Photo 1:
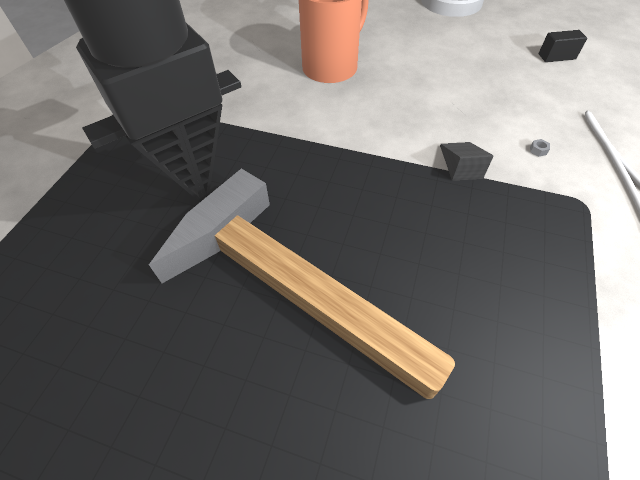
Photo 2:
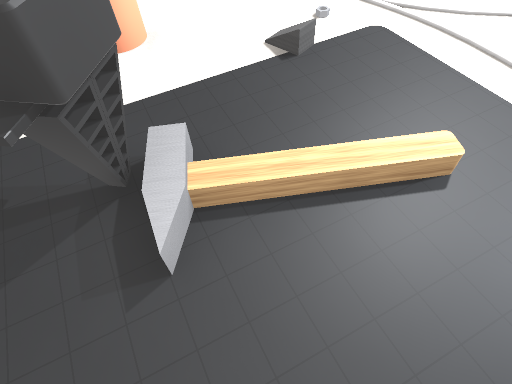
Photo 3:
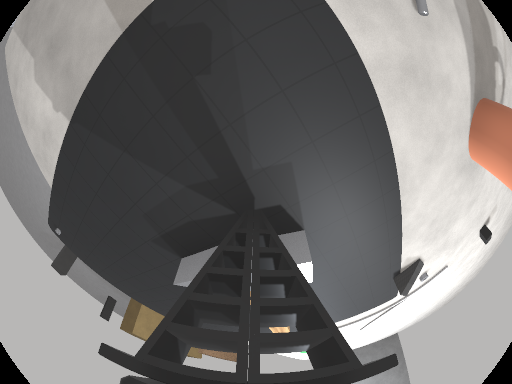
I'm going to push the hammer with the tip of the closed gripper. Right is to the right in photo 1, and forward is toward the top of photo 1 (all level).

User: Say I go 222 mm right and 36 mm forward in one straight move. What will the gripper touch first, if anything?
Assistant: The hammer
